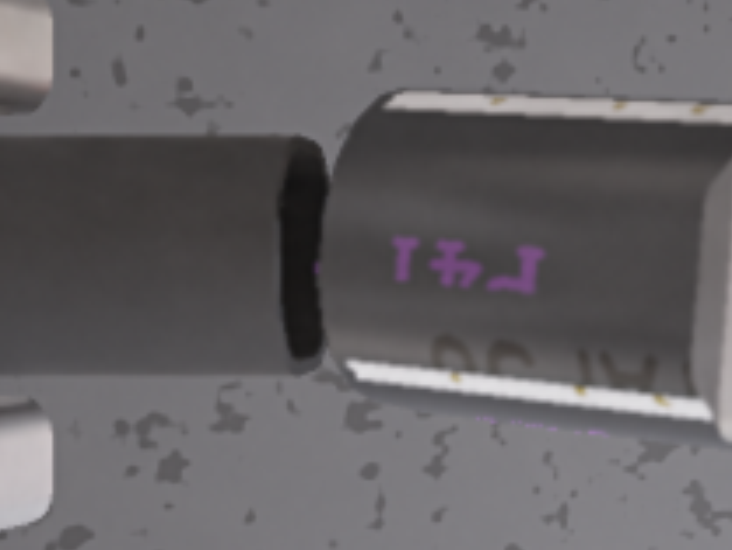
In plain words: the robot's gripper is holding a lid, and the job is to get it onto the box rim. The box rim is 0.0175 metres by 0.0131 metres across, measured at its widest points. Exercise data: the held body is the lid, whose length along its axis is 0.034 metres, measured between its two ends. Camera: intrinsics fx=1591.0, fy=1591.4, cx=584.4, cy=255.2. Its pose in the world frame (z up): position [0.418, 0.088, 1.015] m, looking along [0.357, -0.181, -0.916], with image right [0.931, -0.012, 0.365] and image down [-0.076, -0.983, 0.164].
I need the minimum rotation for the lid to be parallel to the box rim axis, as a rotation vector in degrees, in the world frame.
[0, 22, 0]

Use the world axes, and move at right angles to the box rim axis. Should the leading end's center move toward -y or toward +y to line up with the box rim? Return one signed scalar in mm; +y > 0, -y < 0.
0

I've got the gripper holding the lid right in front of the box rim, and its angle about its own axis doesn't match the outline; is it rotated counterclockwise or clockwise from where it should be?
It's rotated 11° clockwise from where it should be.

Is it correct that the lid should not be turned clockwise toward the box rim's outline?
Yes

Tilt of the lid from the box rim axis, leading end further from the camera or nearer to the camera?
Further

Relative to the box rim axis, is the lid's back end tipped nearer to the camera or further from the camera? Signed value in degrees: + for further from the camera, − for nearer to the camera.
-21

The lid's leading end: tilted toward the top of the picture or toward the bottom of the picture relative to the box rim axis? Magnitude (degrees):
4° up

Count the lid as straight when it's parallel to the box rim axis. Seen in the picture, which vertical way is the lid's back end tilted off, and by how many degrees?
Down, 4°

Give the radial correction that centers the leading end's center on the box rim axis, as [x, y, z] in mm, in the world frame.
[-0.8, 0.4, 2.0]

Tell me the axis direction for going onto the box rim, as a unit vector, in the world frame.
[-0.93, 0.01, -0.37]
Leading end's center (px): (415, 255)
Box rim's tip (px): (307, 255)
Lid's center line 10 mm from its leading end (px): (578, 268)
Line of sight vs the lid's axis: 62°
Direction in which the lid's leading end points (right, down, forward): [-0.93, -0.07, 0.37]
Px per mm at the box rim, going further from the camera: 3.3
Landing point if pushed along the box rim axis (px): (314, 255)
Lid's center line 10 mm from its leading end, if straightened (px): (591, 255)
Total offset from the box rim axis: 2 mm
